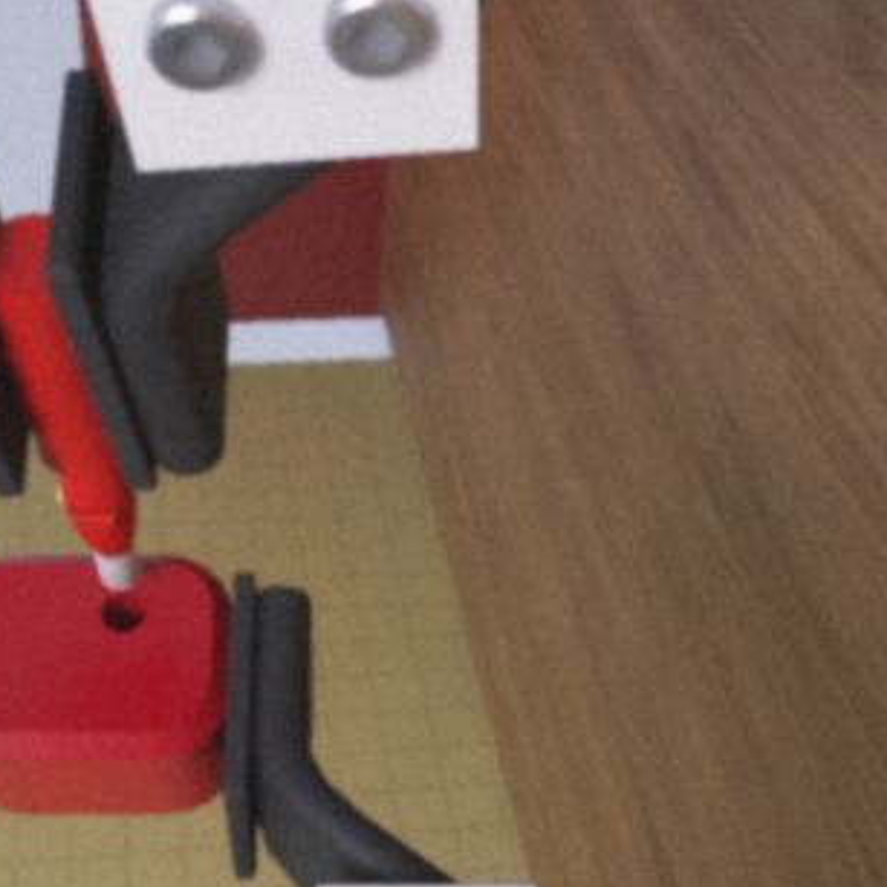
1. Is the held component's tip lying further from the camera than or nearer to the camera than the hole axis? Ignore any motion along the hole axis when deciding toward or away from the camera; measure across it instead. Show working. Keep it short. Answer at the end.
Leading end at (121, 572), hole at (123, 612)
Gap along the axis ≈ 3.6 mm
Pushed straight in, it lands at (126, 592)
Its miss has a component of 18.9 px further from the camera
Scale that way ≈ 9.56 px/mm
Offset = 18.9 / 9.56 = 2.0 mm
=> Further
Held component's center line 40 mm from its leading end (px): (35, 267)
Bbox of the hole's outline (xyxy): [100, 592, 146, 632]
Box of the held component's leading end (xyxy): [100, 555, 141, 590]
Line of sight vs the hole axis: 29 degrees
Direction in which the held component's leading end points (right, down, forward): [0.01, 0.43, 0.90]
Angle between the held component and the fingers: 5 degrees
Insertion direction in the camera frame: [0.01, 0.43, 0.90]
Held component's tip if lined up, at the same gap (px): (118, 593)
